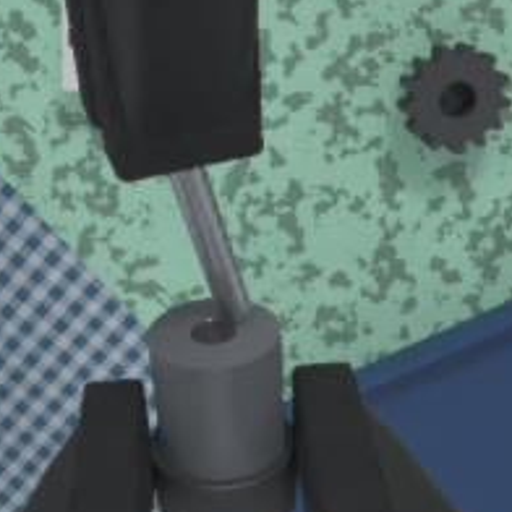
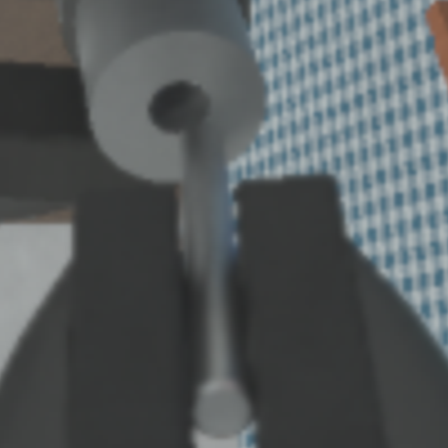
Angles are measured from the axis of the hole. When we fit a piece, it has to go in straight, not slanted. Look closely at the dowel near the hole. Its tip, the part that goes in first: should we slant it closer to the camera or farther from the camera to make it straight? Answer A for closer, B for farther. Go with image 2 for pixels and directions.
A
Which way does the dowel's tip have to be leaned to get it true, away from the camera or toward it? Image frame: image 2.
Toward
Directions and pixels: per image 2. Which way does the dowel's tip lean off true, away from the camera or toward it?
Away
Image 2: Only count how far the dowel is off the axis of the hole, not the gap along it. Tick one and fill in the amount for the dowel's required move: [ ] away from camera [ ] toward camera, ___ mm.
Toward camera, 4 mm
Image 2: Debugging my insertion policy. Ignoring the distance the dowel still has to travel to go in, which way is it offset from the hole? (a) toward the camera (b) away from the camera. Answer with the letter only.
b
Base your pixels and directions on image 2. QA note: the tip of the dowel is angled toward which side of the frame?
Right
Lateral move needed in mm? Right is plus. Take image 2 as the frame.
-1 mm
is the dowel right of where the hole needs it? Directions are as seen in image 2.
yes
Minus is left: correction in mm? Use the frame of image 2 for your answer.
-1 mm
